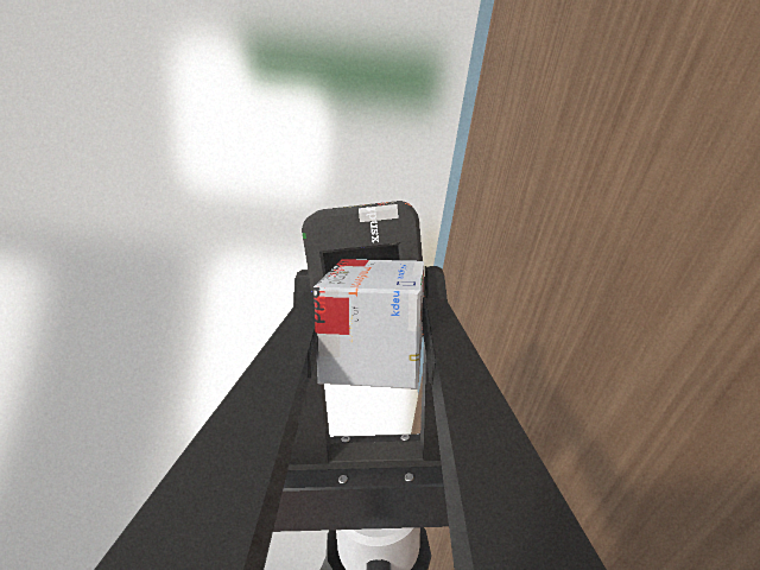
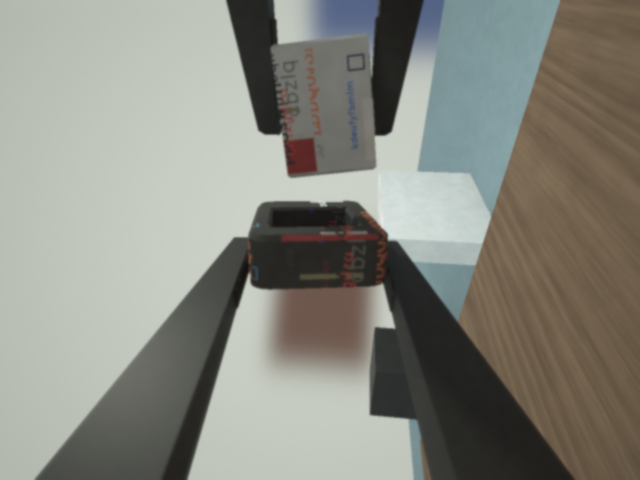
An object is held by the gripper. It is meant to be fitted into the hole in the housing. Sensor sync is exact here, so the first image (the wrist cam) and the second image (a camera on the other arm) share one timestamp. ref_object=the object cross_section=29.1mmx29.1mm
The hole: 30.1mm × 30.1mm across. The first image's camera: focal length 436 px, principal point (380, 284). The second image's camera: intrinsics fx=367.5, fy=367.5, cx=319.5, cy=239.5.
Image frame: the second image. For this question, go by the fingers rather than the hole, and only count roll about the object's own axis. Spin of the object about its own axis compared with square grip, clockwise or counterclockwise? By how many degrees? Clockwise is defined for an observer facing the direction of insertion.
3° counterclockwise

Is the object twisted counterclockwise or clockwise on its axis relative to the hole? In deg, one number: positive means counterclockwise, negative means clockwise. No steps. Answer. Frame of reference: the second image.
-6

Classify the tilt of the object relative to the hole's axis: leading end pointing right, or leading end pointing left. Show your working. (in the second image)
Leading end at (331, 169)
30 mm back along its center line: (323, 80)
If it were straight, that would be at (333, 80)
The difference has a component of 10.1 px left
At about 2.94 px/mm, that's 10.1 / 2.94 = 3.4 mm
Its back end leans asin(3.4 / 30) = 7° that way, so its leading end points right
Answer: right
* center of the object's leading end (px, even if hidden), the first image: (382, 298)
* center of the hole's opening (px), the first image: (364, 286)
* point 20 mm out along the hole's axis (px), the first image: (362, 300)
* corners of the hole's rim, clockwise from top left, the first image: (322, 253), (398, 245), (405, 317), (332, 325)
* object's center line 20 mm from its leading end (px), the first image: (375, 316)
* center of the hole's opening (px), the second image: (311, 215)
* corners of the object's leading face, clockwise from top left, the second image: (297, 169), (365, 161), (373, 169), (290, 178)
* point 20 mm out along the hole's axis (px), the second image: (311, 162)
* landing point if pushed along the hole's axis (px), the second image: (330, 216)
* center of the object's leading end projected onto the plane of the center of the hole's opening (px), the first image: (382, 286)

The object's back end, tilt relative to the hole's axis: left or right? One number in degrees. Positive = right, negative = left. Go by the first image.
-7

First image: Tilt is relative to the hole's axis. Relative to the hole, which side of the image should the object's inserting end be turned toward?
Left
